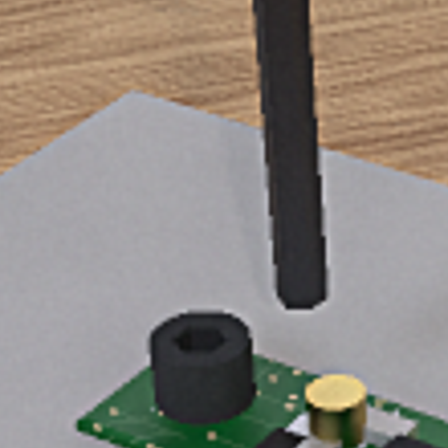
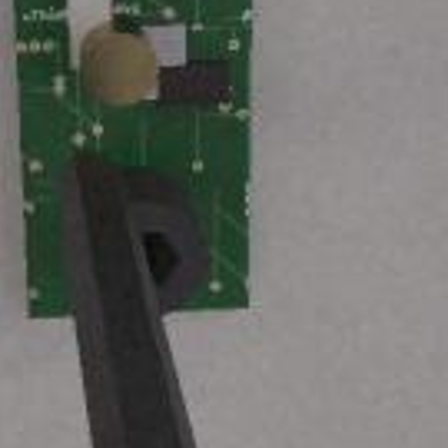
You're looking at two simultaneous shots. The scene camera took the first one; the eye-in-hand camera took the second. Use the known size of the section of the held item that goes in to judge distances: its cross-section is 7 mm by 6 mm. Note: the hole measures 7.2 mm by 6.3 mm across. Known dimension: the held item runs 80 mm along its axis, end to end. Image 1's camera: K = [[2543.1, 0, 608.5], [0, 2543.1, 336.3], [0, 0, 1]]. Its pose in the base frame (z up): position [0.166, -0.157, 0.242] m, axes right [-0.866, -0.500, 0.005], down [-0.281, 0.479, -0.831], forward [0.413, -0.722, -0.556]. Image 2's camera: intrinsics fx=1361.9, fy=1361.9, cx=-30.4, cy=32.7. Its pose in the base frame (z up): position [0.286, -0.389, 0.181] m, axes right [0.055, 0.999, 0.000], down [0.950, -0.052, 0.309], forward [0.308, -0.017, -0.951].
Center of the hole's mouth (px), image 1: (199, 338)
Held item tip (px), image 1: (302, 299)
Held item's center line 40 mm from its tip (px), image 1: (282, 25)
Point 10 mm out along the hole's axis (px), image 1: (193, 275)
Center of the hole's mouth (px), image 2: (144, 261)
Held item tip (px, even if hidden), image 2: (89, 178)
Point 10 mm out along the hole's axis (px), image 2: (157, 309)
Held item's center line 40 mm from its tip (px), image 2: (138, 416)
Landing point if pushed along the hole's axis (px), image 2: (83, 149)
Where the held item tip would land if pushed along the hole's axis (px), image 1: (306, 344)

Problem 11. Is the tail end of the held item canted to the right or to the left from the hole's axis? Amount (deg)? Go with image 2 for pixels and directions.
0 degrees

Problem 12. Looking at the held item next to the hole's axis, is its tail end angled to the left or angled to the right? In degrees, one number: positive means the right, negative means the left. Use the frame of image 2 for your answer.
0

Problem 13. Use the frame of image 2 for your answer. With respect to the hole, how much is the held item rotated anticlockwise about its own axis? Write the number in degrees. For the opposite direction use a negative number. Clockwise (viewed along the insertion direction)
-3

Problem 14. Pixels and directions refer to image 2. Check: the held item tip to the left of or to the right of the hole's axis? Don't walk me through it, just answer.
Left

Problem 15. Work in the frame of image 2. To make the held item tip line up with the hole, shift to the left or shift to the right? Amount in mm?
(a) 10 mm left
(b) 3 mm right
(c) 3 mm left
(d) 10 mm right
b

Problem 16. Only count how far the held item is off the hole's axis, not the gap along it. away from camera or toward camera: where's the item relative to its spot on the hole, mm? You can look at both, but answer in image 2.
toward camera, 14 mm

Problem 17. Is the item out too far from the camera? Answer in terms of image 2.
No
